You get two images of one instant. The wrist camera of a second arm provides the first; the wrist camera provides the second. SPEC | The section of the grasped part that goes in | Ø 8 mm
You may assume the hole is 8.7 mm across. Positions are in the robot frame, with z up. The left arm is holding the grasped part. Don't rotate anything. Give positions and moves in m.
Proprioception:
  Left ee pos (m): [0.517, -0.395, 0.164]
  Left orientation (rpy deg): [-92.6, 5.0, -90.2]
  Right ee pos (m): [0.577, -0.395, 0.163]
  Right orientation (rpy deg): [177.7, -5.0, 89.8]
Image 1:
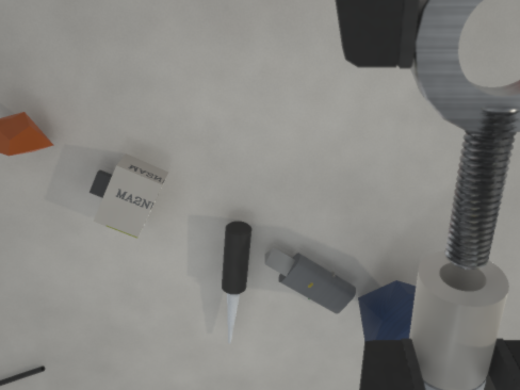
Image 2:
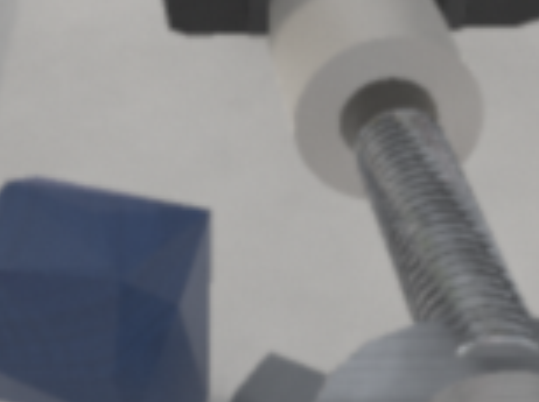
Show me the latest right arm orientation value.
[177.7, -5.0, 89.8]
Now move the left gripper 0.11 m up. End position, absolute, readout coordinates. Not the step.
[0.517, -0.395, 0.274]
